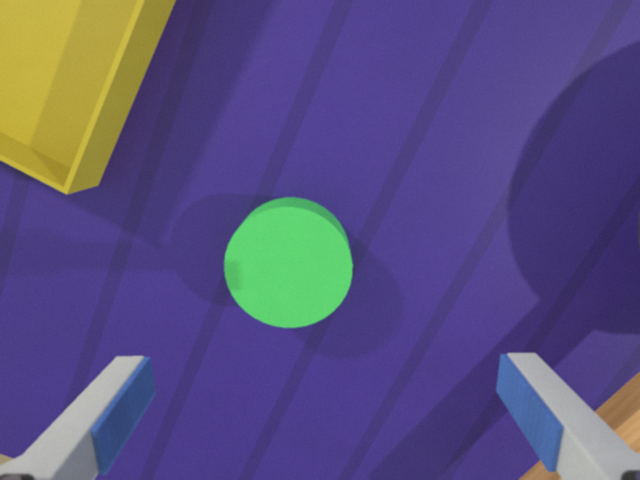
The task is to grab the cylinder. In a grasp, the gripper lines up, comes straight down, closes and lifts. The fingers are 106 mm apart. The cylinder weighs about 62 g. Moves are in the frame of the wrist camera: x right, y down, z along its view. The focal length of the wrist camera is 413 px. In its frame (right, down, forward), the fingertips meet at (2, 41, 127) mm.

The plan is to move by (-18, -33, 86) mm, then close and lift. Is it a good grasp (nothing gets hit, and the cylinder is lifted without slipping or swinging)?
Yes

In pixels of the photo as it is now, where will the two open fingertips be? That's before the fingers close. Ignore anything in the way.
(186, 256) and (391, 254)

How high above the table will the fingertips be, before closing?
5 mm

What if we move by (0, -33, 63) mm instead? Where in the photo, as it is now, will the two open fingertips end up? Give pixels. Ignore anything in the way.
(208, 258) and (439, 256)

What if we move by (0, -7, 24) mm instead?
(180, 334) and (469, 332)

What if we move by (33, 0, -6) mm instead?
(256, 382) and (618, 379)

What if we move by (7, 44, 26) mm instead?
(201, 468) and (486, 467)

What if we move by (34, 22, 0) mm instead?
(262, 446) and (606, 444)

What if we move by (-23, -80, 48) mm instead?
(144, 150) and (393, 147)

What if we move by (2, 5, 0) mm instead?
(159, 391) and (503, 389)
